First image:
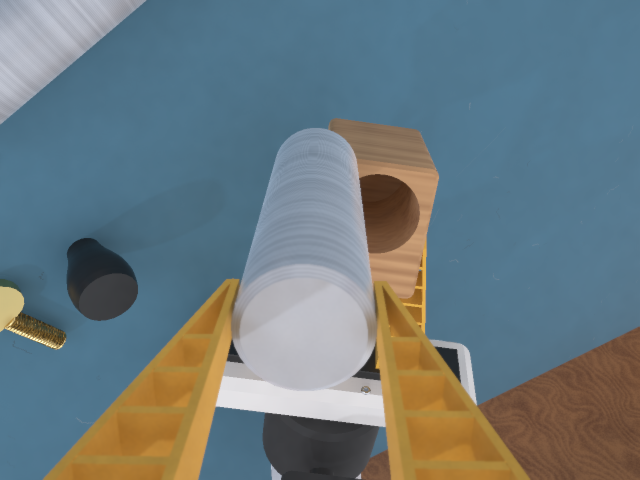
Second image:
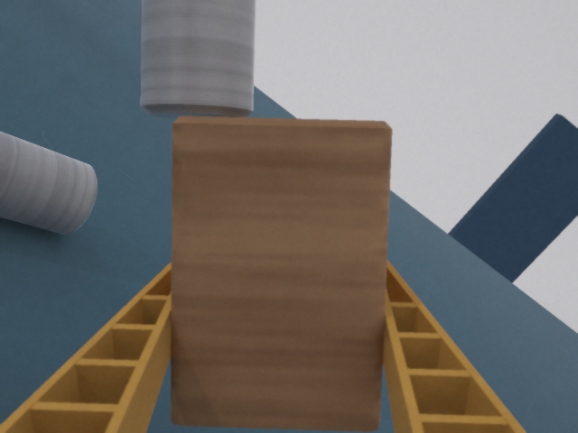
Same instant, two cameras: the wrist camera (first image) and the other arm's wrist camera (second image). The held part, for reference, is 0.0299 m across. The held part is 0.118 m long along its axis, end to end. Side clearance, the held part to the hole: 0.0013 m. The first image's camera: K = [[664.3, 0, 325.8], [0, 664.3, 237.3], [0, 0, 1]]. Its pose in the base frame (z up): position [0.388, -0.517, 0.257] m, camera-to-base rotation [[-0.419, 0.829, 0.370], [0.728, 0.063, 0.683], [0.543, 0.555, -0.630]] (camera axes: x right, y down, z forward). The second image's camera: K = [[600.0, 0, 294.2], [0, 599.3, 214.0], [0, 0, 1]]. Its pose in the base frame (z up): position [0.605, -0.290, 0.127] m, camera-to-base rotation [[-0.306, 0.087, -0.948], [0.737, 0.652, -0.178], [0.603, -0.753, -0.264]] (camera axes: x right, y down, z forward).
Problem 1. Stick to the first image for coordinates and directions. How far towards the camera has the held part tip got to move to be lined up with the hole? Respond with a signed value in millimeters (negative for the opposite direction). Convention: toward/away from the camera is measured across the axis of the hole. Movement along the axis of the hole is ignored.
-20.8
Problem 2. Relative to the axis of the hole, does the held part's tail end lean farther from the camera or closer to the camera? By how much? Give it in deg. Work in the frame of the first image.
closer, 1°
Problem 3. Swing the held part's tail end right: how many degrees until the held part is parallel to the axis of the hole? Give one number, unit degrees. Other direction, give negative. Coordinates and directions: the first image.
-1
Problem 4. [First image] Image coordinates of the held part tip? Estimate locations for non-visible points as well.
(316, 166)
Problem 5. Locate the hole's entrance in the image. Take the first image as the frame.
(377, 214)
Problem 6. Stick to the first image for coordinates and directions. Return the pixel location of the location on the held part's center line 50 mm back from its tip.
(312, 215)
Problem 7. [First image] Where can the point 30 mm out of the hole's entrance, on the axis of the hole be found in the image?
(381, 247)
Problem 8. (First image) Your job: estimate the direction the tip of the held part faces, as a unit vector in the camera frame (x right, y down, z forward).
[0.01, -0.39, 0.92]
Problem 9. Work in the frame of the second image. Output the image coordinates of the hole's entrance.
(289, 126)
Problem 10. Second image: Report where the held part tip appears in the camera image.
(197, 117)
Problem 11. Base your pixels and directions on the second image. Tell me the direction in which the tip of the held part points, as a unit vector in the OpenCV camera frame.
[-0.03, 1.00, 0.08]
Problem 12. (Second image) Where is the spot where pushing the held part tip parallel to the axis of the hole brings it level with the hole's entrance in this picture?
(197, 127)
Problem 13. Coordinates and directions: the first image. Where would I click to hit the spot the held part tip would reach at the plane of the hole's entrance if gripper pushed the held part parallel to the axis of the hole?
(316, 164)
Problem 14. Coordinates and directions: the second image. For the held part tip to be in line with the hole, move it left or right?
right
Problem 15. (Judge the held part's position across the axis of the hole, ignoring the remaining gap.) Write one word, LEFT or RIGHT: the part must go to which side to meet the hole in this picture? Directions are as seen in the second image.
RIGHT
